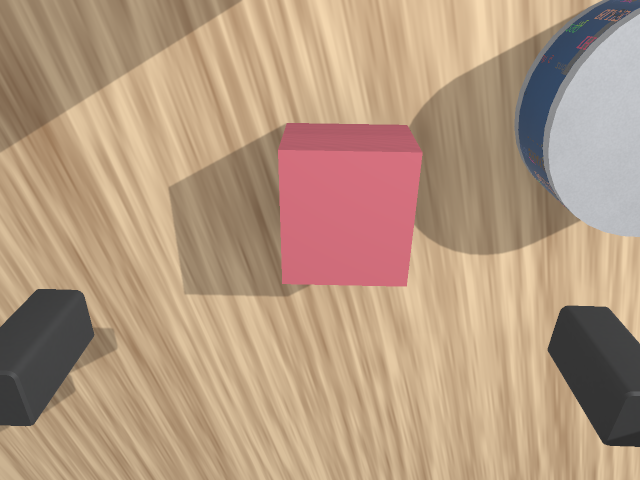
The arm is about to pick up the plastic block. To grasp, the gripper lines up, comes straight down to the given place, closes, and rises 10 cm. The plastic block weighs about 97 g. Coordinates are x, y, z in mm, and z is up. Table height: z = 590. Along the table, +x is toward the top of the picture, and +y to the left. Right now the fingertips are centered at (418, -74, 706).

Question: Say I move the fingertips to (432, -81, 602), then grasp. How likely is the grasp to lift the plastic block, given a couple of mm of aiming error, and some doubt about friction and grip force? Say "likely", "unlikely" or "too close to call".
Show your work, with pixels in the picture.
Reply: Open fingertips: (216, 127) and (468, 134)
Their height above the table: 12 mm
Way in: clear.
The fingers overlap it by 26 mm from their tips.
Width at the pads: 50 mm
Once gripped, the pads press on it head-on.
Weight: about 97 g
Center of mass: (345, 203), 27 mm horizontally from the middle of where it's gripped
The pads can hold that.
Answer: likely
